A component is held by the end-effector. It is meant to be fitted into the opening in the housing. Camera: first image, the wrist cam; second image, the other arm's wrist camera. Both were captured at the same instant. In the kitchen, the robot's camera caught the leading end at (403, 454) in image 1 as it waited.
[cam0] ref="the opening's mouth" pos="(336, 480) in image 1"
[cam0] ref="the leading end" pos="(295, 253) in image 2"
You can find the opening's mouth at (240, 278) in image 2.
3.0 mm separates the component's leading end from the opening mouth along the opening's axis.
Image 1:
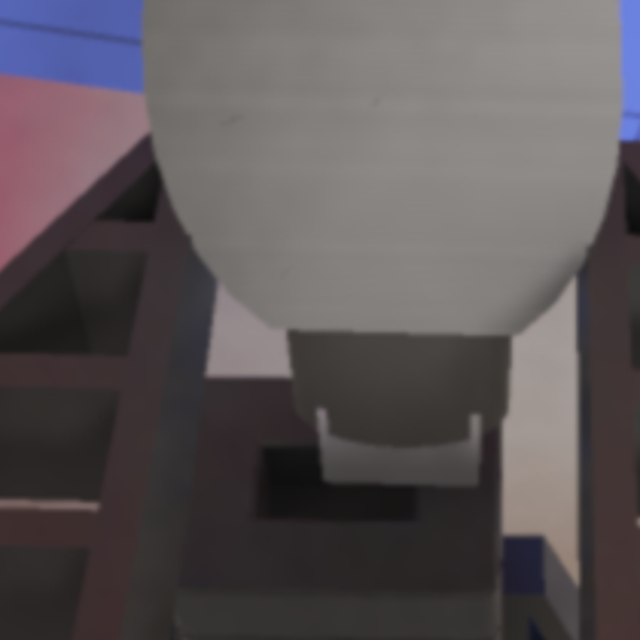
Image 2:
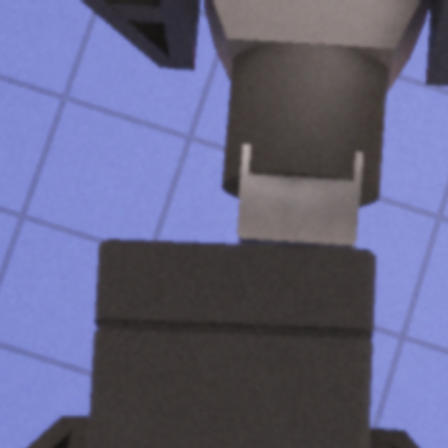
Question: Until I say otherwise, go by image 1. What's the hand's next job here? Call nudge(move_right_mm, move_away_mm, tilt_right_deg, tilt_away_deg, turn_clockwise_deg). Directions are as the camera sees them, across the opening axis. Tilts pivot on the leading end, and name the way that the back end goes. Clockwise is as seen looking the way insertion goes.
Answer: nudge(-5.3, 0.2, -2, -4, 0)
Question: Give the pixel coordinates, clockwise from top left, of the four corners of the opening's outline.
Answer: (261, 443), (418, 445), (414, 519), (253, 516)
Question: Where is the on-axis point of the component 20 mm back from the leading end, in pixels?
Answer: (397, 285)
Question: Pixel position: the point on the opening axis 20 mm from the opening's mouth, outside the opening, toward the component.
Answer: (312, 335)
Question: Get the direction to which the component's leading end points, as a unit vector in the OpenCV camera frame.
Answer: [-0.01, 0.61, 0.80]
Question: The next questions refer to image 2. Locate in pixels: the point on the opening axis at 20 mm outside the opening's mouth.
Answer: (250, 80)
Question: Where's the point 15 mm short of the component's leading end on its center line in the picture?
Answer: (306, 111)
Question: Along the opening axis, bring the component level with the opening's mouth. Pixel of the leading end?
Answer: (294, 283)
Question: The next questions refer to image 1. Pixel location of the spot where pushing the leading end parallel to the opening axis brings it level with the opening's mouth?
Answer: (405, 473)
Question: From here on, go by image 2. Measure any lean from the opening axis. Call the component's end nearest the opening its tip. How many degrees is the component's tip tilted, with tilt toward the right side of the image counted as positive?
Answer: -2°
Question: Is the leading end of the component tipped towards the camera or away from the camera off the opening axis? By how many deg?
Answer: 4° towards
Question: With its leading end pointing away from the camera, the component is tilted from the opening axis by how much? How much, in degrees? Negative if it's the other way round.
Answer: -4
